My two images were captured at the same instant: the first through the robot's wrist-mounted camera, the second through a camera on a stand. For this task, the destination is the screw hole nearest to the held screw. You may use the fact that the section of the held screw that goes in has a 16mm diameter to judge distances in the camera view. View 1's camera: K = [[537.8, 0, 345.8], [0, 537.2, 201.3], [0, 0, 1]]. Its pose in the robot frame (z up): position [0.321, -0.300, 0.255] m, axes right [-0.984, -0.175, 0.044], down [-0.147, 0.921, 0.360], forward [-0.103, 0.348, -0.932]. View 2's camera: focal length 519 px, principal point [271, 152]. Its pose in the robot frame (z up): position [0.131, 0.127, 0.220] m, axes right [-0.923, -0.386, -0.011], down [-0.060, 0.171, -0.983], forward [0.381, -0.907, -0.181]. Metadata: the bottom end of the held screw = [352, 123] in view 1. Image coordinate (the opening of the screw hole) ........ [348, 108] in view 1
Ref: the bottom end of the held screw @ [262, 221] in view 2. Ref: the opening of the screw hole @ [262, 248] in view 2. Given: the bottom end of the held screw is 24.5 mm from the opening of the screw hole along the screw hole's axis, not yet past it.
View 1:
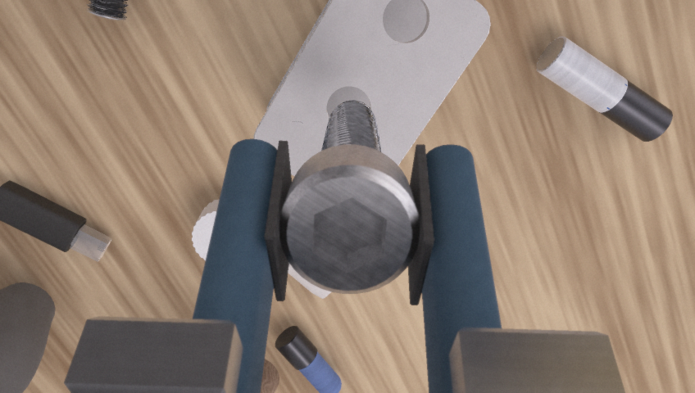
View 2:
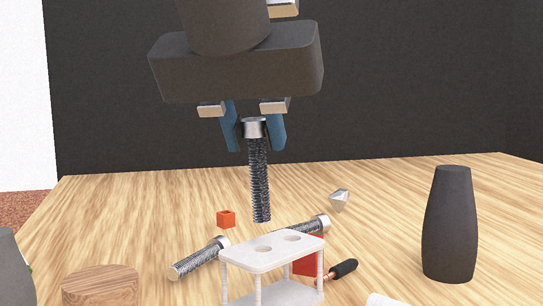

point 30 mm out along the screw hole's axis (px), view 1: [353, 127]
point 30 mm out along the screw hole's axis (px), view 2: [262, 215]
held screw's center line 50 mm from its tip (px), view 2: [258, 164]
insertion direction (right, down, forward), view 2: [0.01, 0.98, 0.18]
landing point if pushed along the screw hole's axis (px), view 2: [262, 248]
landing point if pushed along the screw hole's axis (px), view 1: [348, 108]

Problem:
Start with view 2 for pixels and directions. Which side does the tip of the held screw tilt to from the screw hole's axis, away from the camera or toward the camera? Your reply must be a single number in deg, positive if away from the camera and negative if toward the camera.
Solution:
-1

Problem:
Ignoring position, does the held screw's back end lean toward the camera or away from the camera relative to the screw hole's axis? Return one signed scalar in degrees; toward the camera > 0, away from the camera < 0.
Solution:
-1

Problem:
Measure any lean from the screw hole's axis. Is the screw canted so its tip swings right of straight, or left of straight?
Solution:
Right

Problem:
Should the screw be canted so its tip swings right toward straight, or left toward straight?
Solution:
Left
